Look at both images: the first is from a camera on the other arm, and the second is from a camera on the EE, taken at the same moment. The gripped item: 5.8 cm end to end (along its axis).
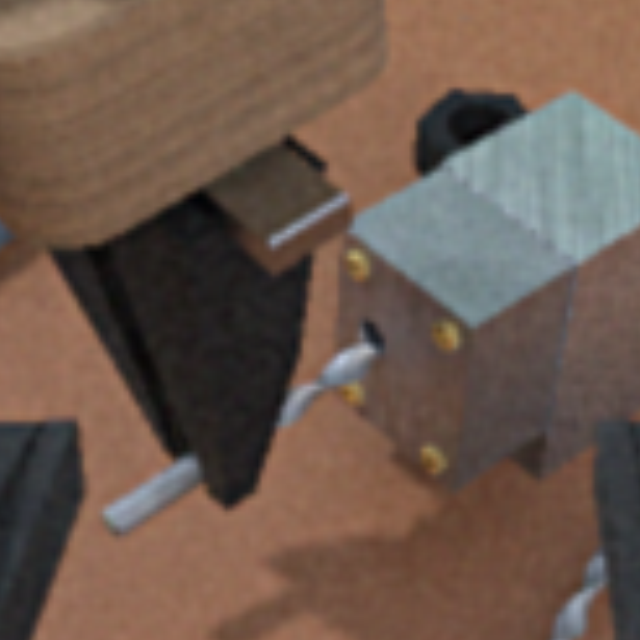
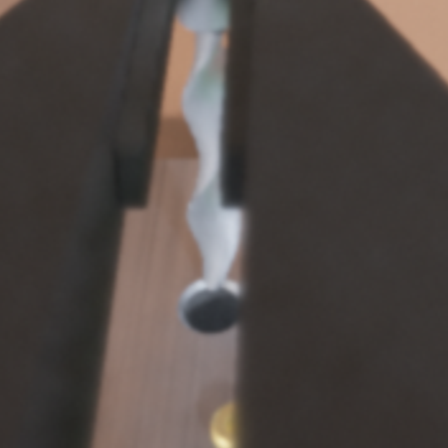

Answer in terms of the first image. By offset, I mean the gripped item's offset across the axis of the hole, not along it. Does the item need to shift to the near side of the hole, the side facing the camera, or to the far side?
near
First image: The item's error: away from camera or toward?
Away from the camera.
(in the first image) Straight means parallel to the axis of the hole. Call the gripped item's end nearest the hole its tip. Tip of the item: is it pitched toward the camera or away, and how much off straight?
Toward, 7.0°
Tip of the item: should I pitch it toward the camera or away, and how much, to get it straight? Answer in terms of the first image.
Away, 7.0°
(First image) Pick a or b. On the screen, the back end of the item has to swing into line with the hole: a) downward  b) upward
b
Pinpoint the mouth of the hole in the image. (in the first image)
(371, 337)
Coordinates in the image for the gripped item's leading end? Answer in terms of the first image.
(368, 355)
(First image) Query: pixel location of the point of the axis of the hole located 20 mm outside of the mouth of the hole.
(288, 388)
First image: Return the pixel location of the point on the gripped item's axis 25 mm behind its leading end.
(261, 426)
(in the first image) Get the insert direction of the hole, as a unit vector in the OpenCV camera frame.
[0.72, -0.49, 0.50]
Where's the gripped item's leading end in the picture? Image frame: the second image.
(215, 272)
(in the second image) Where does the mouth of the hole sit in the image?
(212, 305)
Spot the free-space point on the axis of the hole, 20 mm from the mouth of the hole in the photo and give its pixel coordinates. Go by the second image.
(195, 170)
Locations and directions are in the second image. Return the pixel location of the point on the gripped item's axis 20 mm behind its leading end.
(210, 122)
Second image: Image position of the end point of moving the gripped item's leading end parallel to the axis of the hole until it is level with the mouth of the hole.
(216, 275)
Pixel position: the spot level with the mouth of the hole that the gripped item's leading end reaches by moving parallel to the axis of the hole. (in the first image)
(370, 353)
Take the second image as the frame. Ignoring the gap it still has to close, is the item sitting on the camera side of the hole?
No
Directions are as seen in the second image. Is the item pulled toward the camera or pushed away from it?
pushed
